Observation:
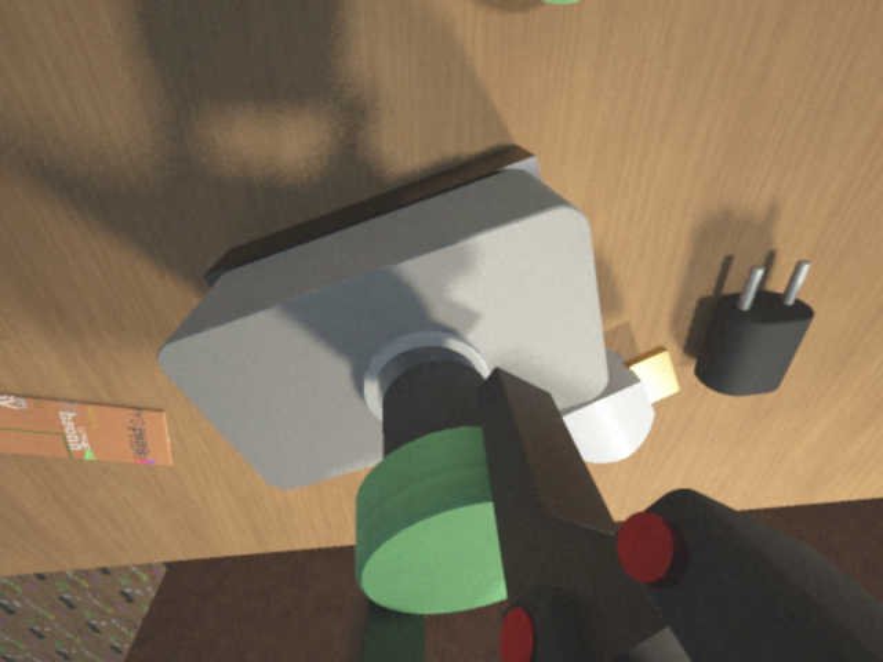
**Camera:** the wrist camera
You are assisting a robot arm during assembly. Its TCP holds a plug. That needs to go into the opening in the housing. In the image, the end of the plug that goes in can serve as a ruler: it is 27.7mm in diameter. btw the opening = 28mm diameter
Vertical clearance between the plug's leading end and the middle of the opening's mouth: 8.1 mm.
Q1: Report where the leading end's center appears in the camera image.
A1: (436, 401)

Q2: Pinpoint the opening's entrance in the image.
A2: (428, 389)

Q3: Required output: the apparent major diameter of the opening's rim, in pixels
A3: 106 px

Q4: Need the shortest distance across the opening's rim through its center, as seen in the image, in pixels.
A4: 81 px

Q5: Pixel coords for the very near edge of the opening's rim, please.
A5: (423, 346)

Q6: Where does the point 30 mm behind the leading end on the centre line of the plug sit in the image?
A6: (462, 518)

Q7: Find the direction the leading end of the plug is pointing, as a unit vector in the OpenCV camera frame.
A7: [-0.17, -0.58, 0.80]

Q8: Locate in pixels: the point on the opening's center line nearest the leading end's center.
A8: (430, 410)

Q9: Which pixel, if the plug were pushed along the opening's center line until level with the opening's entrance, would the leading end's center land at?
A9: (433, 380)

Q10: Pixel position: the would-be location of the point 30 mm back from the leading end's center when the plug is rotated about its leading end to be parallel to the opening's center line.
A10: (450, 515)

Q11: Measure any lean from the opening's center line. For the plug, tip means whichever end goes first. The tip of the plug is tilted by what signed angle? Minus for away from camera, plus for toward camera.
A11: +4°

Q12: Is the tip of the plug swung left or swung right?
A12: It's swung left.

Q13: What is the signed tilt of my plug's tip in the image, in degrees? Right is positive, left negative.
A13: -4°

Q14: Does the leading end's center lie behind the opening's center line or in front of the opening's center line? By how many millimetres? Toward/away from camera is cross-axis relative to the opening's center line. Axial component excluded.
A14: in front, 2.7 mm

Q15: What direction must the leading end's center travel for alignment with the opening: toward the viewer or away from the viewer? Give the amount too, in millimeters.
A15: away, 2.7 mm

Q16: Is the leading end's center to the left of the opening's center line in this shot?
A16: no
